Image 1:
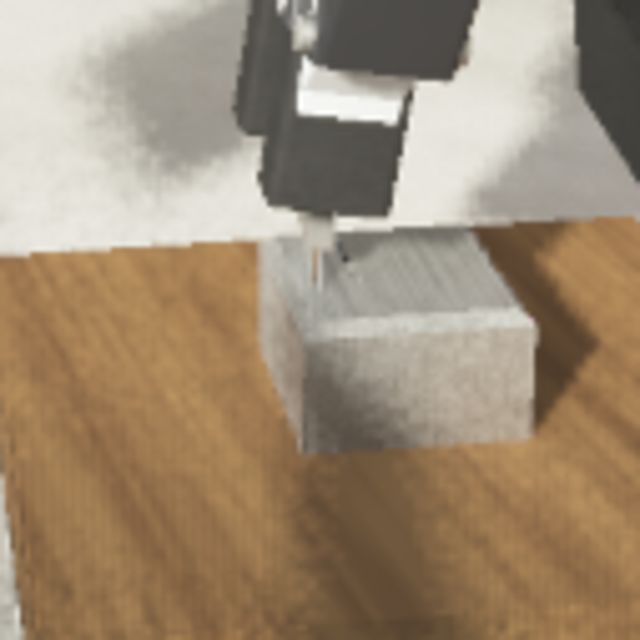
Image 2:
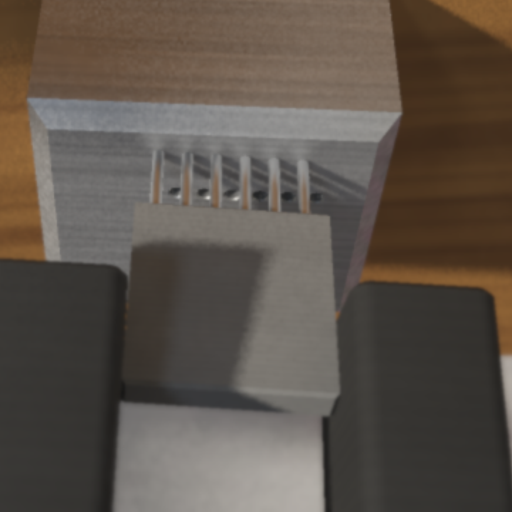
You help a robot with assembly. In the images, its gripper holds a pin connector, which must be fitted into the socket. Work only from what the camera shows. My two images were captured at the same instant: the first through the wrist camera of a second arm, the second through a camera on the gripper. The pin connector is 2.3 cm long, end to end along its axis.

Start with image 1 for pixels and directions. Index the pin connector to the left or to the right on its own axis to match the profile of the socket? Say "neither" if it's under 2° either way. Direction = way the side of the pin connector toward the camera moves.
right
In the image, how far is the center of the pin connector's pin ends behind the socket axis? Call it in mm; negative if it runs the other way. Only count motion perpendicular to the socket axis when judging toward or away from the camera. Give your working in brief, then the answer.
Image 1: tip at (312, 269), socket at (348, 262)
Image 2: tip at (230, 158), socket at (246, 195)
Let g be the gap along the axis, d the offset away from image 1's camera, and s the offset to the right in image 1
s ≈ -5.1 mm
In image 1 it looks -1.1 mm out along the axis: 0.91 g + 0.42 d = -1.1
In image 2 it looks -1.3 mm across the axis (right is positive): 0.96 d - 0.28 s = -1.3
Solving: g = 0.1 mm, d = -2.8 mm
Answer: -2.8
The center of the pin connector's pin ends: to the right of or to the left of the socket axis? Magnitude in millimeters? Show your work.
Tip at (312, 269), socket at (348, 262)
Gap along the axis ≈ 0.1 mm
Pushed straight in, it lands at (312, 269)
Its miss has a component of 35.9 px to the left
Scale that way ≈ 7.11 px/mm
Offset = 35.9 / 7.11 = 5.0 mm
Answer: left, 5.0 mm
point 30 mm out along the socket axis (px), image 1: (351, 64)
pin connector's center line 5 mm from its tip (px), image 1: (312, 236)
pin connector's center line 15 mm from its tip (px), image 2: (229, 306)
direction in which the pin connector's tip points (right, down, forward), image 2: [0.04, -0.76, 0.65]
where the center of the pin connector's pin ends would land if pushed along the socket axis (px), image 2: (230, 157)
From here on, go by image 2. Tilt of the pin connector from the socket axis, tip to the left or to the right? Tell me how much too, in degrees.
0°
